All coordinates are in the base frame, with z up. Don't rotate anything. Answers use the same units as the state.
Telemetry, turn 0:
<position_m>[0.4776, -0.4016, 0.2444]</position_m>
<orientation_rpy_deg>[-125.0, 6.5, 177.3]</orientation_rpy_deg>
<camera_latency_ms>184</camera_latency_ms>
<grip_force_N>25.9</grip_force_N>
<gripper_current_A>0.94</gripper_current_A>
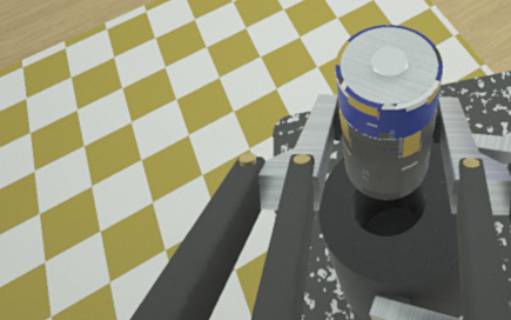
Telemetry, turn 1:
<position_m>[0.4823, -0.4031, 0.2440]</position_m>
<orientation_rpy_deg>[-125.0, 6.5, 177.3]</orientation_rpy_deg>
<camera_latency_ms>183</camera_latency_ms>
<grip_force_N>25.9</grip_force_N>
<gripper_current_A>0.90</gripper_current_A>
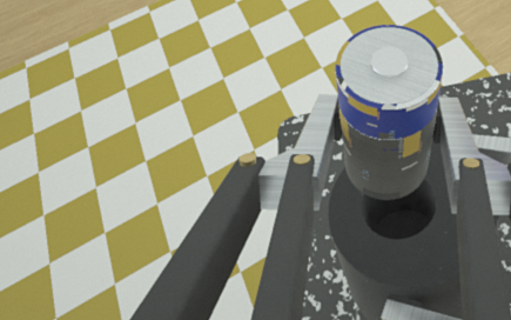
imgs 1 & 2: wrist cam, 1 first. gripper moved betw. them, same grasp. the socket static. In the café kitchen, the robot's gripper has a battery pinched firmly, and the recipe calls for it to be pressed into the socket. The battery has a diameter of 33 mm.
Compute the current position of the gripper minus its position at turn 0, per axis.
[0.0047, -0.0015, -0.0004]
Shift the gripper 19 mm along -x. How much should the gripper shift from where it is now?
[-0.0190, 0.0000, 0.0000]
